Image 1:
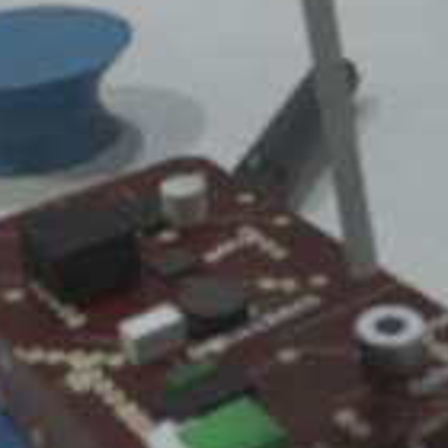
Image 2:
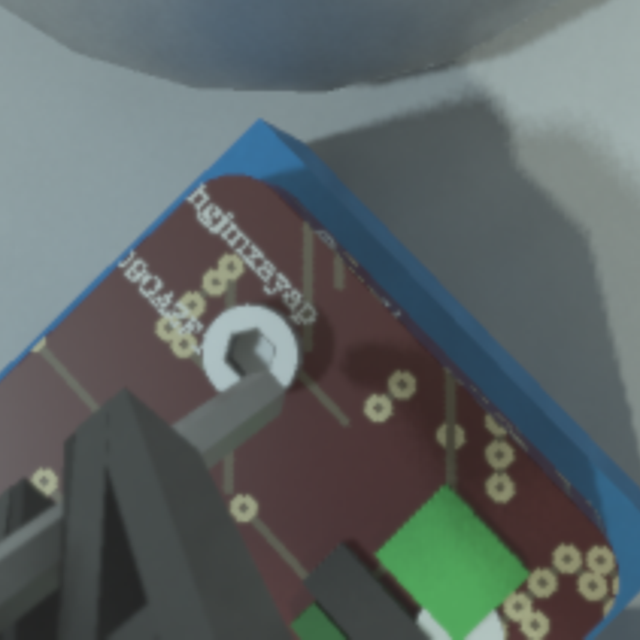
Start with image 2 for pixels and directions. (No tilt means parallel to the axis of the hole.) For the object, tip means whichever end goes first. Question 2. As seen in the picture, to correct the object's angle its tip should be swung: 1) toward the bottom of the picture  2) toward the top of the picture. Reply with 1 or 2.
1

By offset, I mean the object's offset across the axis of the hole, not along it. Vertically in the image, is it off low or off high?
Low

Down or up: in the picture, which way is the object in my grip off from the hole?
down

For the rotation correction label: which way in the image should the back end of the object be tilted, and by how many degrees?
Right, 10°

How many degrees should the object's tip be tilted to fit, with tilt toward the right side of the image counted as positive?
-10°

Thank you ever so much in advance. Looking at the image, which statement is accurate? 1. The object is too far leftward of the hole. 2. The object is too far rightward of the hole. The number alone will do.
2

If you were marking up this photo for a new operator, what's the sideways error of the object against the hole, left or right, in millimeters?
Right, 2 mm

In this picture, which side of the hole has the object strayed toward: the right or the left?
It has strayed toward the right.
